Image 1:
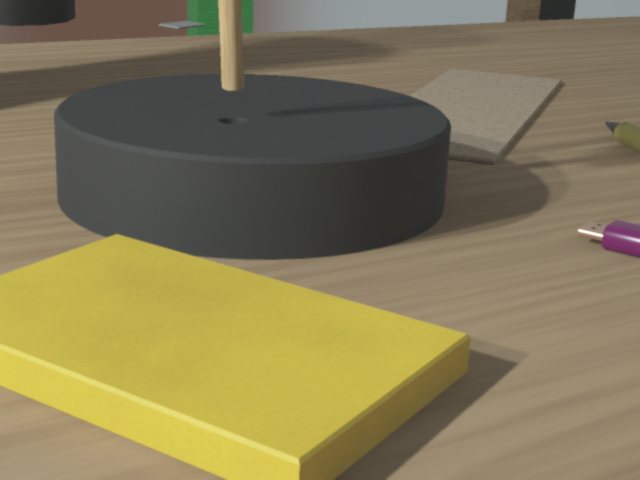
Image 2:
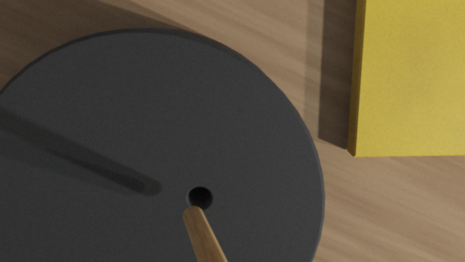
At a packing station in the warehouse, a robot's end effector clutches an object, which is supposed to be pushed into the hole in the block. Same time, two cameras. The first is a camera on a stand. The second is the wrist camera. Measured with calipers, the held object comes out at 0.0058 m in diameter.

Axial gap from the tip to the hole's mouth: 8.8 mm
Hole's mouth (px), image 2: x=199, y=198
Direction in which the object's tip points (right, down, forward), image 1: [-0.01, 0.85, 0.52]
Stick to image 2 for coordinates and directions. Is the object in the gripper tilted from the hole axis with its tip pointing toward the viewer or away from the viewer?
Away
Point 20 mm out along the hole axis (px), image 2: x=197, y=229
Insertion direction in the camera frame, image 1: [-0.04, 0.94, 0.33]
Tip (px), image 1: x=232, y=86
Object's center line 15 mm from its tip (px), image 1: x=231, y=32
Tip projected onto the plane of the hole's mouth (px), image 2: x=194, y=203
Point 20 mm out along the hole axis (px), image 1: x=234, y=45
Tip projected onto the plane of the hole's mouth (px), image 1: x=232, y=118
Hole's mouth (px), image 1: x=233, y=120
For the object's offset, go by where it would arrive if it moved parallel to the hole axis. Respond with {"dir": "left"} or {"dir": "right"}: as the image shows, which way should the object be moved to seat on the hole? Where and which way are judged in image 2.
{"dir": "right"}
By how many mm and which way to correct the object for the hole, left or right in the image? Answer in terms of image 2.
1.4 mm right
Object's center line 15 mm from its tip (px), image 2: x=201, y=235
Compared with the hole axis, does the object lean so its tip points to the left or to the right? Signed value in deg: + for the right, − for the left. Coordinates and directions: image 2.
-10
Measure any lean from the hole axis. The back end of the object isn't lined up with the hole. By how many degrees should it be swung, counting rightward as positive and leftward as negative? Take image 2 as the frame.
-10°
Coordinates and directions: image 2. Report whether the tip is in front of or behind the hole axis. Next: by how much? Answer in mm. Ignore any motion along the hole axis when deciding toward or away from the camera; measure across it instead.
1.7 mm behind
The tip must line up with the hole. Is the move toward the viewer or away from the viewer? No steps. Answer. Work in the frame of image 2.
Toward
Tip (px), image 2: x=193, y=215
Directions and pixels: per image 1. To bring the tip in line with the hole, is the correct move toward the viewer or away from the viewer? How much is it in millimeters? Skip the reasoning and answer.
2.2 mm toward
